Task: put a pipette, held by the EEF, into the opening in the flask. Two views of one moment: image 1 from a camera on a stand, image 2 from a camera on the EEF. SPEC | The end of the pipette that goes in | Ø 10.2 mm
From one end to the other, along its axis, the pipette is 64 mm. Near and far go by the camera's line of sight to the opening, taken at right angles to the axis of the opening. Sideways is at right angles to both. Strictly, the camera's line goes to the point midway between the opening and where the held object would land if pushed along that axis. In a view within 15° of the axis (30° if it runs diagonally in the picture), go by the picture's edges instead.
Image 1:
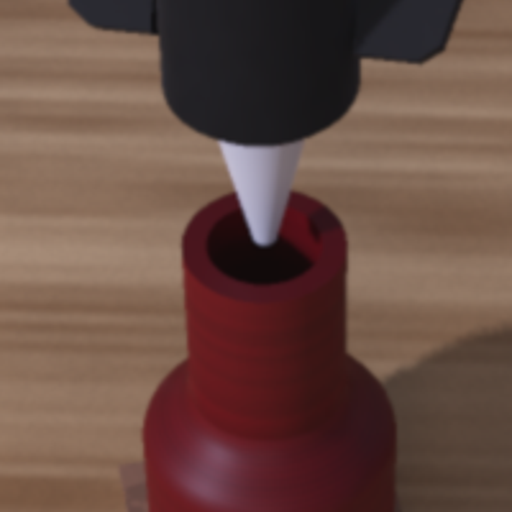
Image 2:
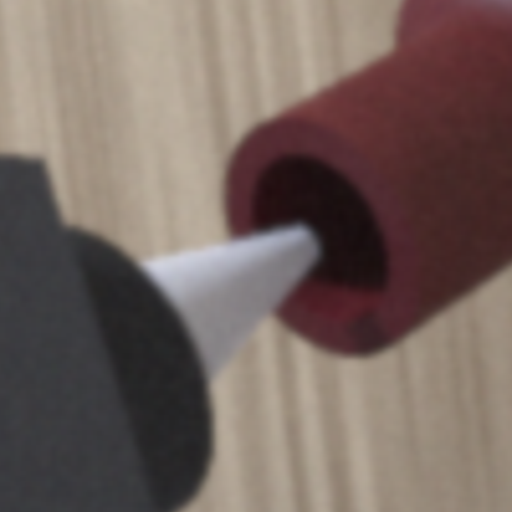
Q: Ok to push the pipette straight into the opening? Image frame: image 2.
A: Yes. It's lined up and straight, so guide it straight in.
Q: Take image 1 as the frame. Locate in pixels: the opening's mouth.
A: [264, 244]
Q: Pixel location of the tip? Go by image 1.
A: [265, 237]
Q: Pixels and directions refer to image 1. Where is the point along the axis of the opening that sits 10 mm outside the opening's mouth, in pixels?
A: [262, 162]
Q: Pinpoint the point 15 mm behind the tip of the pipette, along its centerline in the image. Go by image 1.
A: [261, 110]
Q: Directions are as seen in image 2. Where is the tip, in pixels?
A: [304, 245]
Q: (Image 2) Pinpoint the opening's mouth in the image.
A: [318, 237]
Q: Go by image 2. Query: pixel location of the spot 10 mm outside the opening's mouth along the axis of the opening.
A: [212, 302]
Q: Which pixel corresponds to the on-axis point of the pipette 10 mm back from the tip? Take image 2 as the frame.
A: [197, 310]
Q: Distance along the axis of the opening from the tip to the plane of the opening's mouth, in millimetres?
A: 1.1 mm
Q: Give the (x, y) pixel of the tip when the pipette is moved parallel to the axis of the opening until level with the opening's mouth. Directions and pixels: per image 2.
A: [315, 238]
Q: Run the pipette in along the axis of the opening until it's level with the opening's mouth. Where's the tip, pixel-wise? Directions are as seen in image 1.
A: [265, 245]
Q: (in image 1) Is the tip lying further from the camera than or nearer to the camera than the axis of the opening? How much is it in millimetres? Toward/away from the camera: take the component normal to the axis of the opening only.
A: nearer, 0.2 mm
